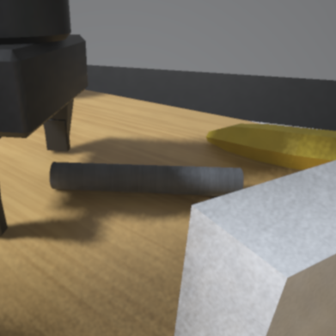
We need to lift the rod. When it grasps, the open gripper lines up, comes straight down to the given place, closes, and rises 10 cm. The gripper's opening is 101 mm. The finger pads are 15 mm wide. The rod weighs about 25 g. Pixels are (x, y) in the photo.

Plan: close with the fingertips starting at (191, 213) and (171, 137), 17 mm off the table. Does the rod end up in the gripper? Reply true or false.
false
